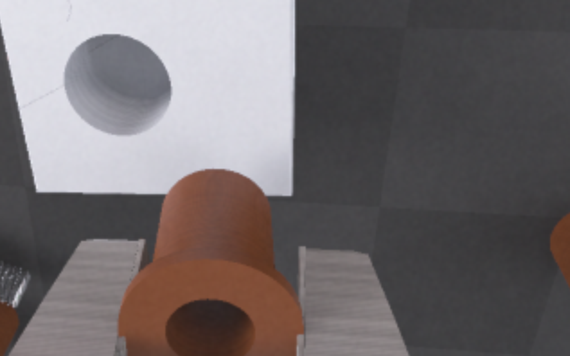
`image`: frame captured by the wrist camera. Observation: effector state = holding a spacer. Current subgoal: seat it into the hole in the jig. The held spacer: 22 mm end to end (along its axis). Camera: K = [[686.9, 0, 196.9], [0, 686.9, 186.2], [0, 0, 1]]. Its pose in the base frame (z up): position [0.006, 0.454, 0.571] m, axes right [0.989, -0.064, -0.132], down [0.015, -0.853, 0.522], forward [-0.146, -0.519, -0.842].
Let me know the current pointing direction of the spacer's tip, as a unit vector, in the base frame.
[-0.08, -0.01, -1.00]

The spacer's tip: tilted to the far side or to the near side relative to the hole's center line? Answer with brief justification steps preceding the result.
If it were straight, the spacer would be seen about 35° from end-on
It's seen about 34° from end-on
Its tail end leans 35 - 34 = 1° to the near side, so its tip points to the far side
=> far side

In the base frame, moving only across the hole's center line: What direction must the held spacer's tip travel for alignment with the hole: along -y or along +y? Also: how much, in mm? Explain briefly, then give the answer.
Move right ≈ -18.1 mm, along [0.93, -0.38, 0.00]
Move to the far side ≈ -9.0 mm, along [-0.38, -0.93, 0.00]
y: -18.1 × -0.38 + -9.0 × -0.93 = 15.2 mm
=> 15.2 mm +y

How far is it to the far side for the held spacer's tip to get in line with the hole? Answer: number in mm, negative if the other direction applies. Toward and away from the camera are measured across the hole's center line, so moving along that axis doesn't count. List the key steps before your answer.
Tip at [216, 215], hole at [117, 86]
Gap along the axis ≈ 7.8 mm
Pushed straight in, it lands at [222, 185]
Its miss has a component of 57.1 px to the far side
Scale that way ≈ 6.32 px/mm
Offset = 57.1 / 6.32 = 9.0 mm
=> -9.0

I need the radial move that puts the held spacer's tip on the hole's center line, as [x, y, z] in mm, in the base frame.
[-13.4, 15.2, 0.0]
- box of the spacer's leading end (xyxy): [161, 168, 270, 259]
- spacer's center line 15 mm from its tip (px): [212, 288]
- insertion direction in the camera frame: [0.13, -0.52, 0.84]
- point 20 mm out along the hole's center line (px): [75, 160]
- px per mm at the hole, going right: 7.5
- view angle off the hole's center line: 27°
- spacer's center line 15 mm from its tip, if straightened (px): [201, 289]
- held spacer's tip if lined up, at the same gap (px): [102, 112]
